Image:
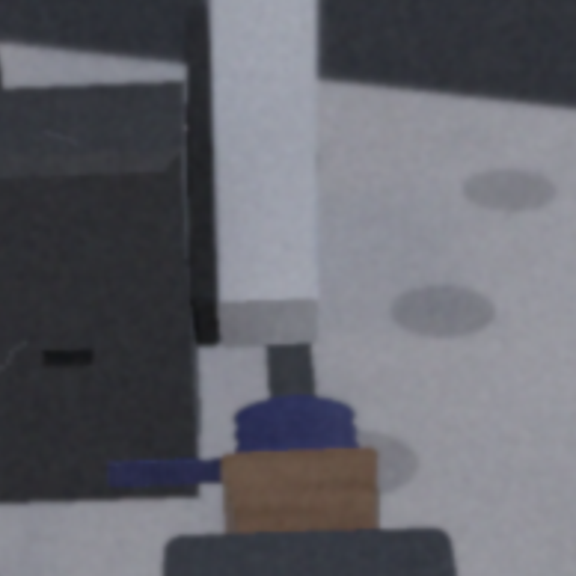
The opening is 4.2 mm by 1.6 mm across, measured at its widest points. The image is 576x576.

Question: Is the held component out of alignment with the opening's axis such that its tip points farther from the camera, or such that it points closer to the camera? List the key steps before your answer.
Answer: If it were straight, the held component would be seen about 30° from end-on
It's seen about 28° from end-on
Its rear end leans 30 - 28 = 2° closer to the camera, so its tip points farther from the camera
Final answer: Farther
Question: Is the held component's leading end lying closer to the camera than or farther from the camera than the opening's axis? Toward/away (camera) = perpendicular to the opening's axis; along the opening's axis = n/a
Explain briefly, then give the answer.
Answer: Tip at (288, 349), opening at (68, 358)
Gap along the axis ≈ 4.1 mm
Pushed straight in, it lands at (287, 324)
Its miss has a component of 43.8 px closer to the camera
Scale that way ≈ 10.69 px/mm
Offset = 43.8 / 10.69 = 4.1 mm
Final answer: Closer
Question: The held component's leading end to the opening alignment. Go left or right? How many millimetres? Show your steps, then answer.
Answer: Tip at (288, 349), opening at (68, 358)
Gap along the axis ≈ 4.1 mm
Pushed straight in, it lands at (287, 324)
Its miss has a component of 217.3 px right
Scale that way ≈ 12.08 px/mm
Offset = 217.3 / 12.08 = 18.0 mm
Final answer: 18.0 mm left
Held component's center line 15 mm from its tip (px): (296, 447)
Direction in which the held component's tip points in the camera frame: [0.01, -0.30, 0.95]
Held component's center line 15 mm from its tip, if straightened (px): (294, 451)
